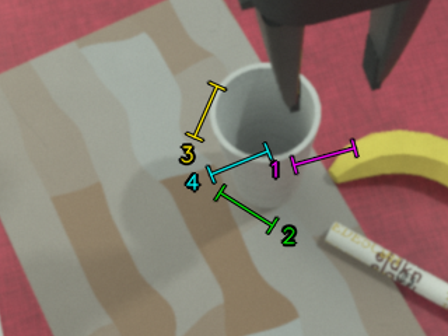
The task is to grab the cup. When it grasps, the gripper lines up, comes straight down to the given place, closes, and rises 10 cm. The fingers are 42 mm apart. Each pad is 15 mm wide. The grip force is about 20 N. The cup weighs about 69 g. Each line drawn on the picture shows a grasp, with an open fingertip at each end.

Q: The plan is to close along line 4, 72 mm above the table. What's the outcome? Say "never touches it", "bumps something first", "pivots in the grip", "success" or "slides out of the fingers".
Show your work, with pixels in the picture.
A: Open fingertips: (211, 174) and (268, 151)
Way in: clear.
The fingers overlap it by 37 mm from their tips.
Width at the pads: 12 mm
Once gripped, the pads press on it about 15° from head-on.
Weight: about 69 g
Center of mass: (266, 147), 32 mm horizontally from the middle of where it's gripped
The pads can hold that.
Answer: success
